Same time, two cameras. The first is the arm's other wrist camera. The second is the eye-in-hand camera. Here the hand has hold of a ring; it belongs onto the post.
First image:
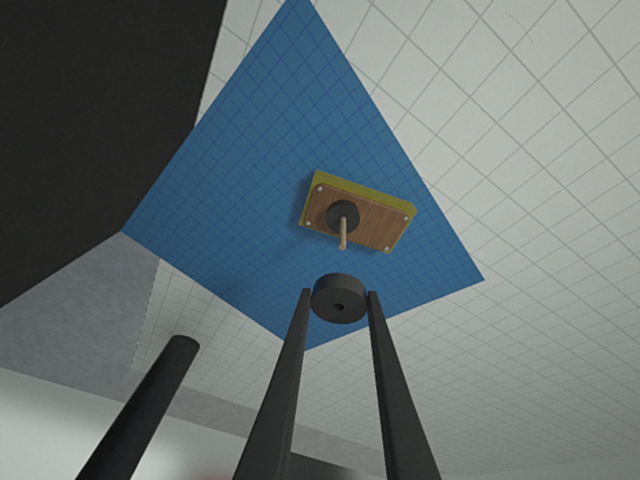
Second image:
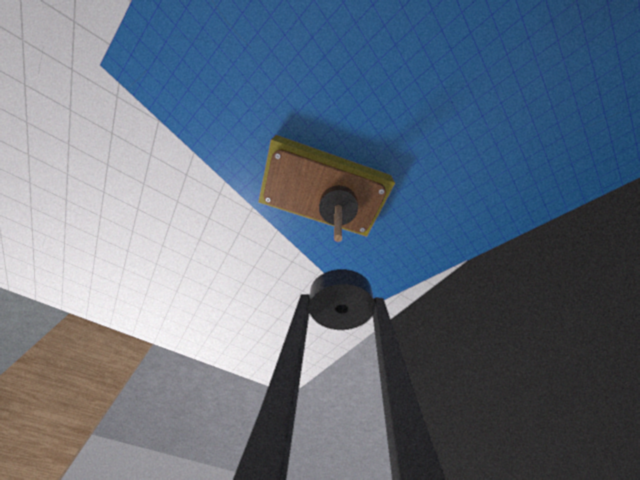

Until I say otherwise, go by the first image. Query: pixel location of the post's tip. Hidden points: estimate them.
(342, 247)

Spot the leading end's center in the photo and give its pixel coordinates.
(339, 291)

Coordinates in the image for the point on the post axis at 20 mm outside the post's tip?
(342, 262)

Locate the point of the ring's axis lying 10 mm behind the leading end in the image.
(338, 303)

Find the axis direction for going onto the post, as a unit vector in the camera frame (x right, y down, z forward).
[0.09, -0.57, 0.82]

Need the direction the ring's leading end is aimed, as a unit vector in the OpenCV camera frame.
[0.14, -0.58, 0.80]

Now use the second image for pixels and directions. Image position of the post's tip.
(338, 238)

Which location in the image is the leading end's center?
(340, 292)

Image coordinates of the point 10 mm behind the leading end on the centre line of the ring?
(341, 305)

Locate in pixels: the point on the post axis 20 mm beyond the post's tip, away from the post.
(337, 254)

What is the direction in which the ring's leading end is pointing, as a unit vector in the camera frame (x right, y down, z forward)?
[0.02, -0.54, 0.84]

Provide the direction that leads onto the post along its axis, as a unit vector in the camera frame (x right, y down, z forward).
[0.07, -0.56, 0.83]

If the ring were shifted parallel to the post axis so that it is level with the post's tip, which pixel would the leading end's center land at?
(340, 240)

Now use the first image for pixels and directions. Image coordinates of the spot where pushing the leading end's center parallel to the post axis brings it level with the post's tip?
(340, 245)

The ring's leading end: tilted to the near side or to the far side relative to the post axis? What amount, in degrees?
1 degree to the near side

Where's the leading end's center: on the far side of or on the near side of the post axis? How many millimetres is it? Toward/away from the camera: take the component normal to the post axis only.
2.3 mm to the near side

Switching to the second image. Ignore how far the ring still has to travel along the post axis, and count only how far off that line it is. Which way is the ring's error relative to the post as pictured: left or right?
Right

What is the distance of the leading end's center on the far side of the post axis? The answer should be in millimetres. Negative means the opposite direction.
2.3
